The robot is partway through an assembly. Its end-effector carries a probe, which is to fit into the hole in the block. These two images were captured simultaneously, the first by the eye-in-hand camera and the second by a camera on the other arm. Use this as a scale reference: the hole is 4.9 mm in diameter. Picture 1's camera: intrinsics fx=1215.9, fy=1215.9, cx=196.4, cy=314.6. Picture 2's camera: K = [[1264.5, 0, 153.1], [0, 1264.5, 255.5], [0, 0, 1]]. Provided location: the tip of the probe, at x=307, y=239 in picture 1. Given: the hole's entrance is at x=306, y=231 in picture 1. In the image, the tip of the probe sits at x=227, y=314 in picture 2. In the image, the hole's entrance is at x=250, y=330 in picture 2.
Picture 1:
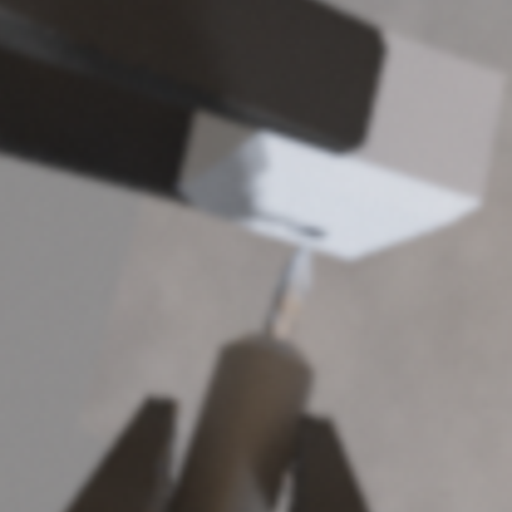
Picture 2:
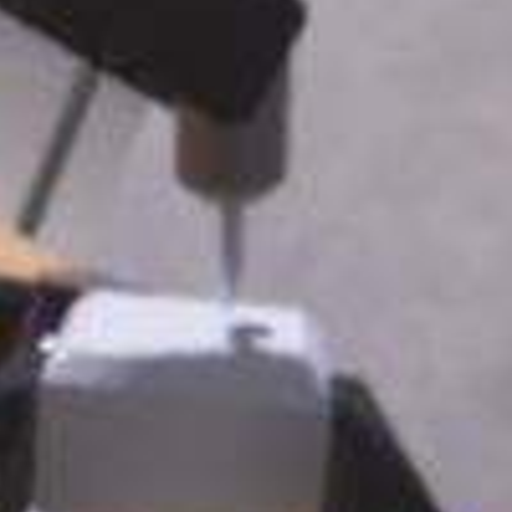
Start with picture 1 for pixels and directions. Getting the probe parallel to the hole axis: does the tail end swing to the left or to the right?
right
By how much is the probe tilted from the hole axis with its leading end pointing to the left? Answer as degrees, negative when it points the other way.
-5
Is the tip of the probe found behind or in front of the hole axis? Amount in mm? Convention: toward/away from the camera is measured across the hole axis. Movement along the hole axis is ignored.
3 mm in front
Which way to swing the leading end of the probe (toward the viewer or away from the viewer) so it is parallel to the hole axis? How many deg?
6° toward
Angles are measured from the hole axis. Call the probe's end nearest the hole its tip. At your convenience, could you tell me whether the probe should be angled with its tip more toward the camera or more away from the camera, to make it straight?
Toward
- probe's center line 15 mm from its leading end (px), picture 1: x=266, y=367
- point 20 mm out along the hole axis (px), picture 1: x=270, y=407
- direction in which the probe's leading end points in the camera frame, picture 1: [0.31, -0.91, 0.28]
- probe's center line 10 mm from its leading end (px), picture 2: x=229, y=219
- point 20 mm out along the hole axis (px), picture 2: x=271, y=131
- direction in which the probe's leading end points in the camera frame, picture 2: [0.00, 0.92, 0.38]
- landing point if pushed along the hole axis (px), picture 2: x=225, y=329
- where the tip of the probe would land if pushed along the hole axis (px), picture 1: x=310, y=225
